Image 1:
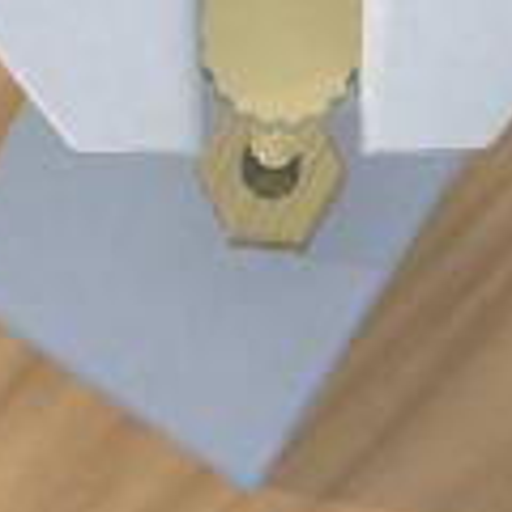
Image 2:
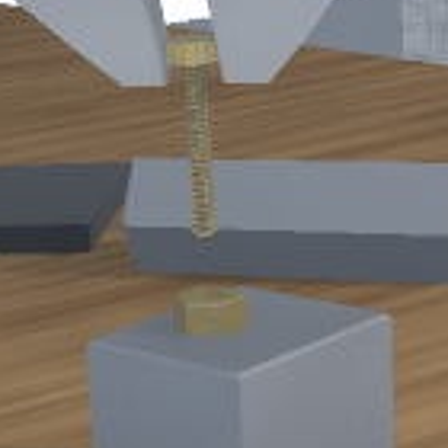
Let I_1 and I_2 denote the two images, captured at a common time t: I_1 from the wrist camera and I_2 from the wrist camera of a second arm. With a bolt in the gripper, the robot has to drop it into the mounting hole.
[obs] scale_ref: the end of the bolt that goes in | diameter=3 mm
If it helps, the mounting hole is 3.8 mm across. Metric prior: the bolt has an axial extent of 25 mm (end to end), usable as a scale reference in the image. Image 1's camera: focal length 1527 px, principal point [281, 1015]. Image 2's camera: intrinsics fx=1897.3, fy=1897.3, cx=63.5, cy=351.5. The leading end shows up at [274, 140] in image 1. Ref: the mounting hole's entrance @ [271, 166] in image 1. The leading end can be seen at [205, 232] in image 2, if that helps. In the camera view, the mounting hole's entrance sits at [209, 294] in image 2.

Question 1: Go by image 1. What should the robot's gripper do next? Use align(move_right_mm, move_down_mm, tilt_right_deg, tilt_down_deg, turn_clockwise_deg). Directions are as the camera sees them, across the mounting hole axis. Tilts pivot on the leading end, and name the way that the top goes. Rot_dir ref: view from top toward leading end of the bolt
align(-0.2, 0.1, -1, 0, 0)
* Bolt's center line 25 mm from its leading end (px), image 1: [281, 29]
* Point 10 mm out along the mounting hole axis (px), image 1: [270, 137]
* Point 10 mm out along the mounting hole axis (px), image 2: [206, 219]
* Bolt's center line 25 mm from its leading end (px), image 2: [193, 38]
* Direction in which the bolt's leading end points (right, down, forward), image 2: [0.08, 0.95, 0.30]
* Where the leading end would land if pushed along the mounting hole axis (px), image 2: [208, 294]
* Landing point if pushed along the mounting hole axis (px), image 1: [274, 164]
